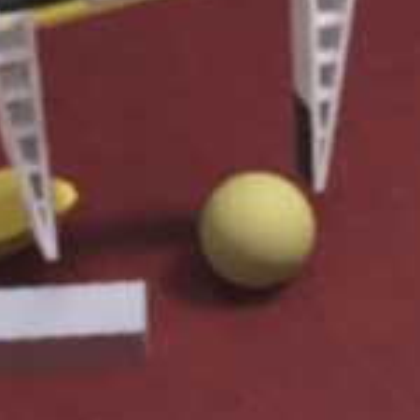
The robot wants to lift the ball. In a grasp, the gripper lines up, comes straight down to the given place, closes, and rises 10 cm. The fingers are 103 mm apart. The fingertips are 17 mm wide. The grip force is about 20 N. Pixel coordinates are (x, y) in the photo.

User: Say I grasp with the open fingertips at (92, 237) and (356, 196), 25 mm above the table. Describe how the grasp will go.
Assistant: It's held firmly, and lifts cleanly.
